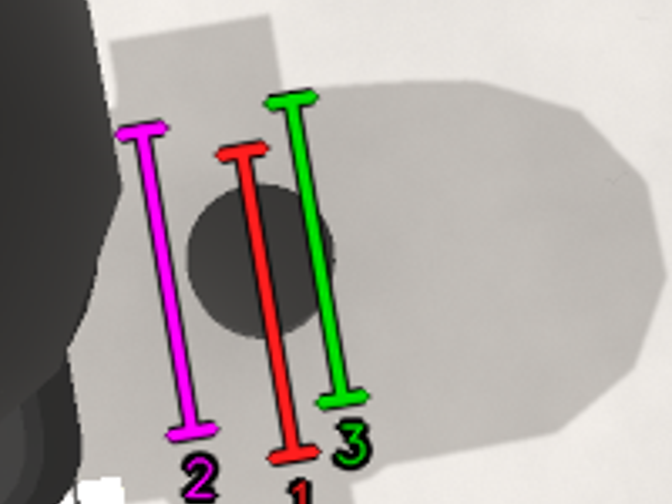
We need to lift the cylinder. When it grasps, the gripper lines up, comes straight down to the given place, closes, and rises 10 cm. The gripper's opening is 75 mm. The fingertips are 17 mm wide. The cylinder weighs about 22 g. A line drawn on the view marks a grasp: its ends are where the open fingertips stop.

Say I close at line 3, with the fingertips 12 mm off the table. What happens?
It's held firmly, and lifts cleanly.
